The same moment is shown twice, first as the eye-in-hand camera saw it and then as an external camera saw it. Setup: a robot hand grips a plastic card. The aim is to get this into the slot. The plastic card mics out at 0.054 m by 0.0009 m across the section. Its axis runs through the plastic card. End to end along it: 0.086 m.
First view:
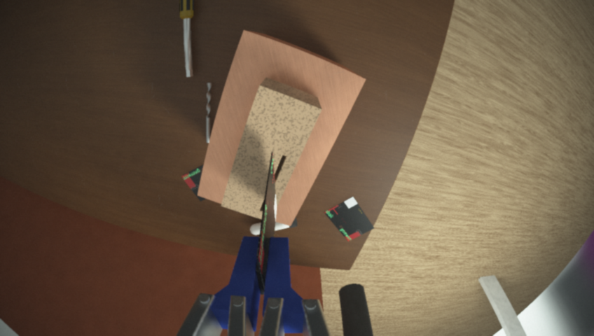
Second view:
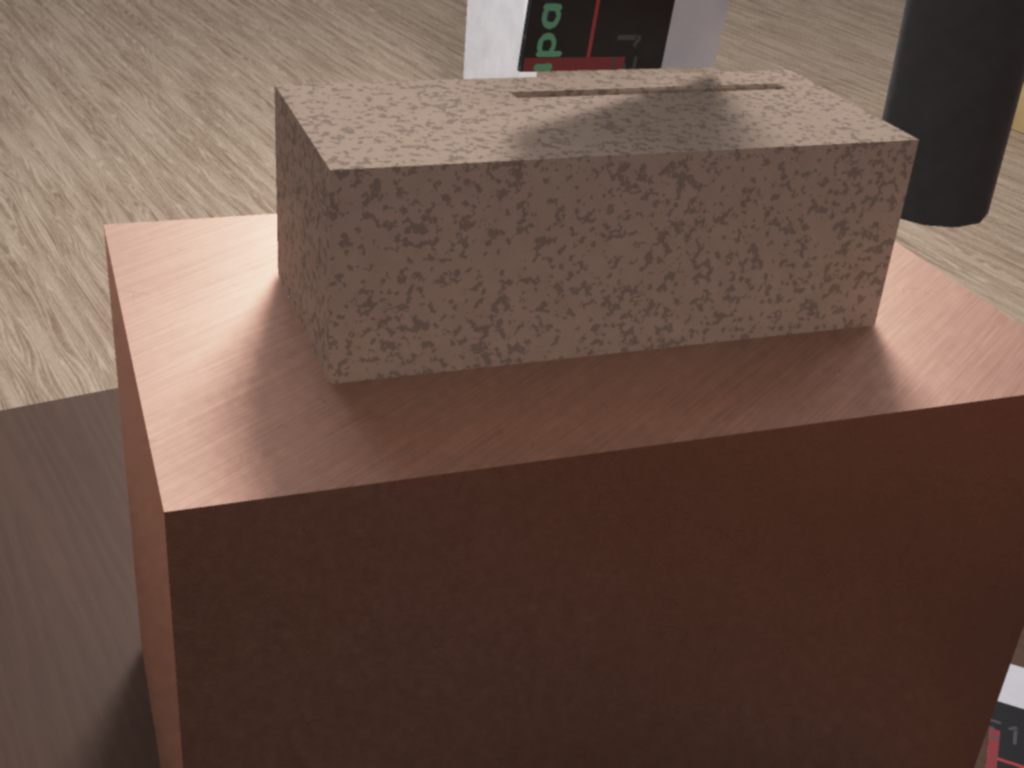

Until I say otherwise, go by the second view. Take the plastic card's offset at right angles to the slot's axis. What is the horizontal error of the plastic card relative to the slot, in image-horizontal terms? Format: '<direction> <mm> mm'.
left 6.2 mm
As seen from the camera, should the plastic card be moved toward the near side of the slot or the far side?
far
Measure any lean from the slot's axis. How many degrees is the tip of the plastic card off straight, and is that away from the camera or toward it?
5°, toward the camera
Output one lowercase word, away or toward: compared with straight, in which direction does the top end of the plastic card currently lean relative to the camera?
away
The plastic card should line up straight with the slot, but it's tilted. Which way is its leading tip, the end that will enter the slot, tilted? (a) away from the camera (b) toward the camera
b
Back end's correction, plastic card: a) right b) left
b
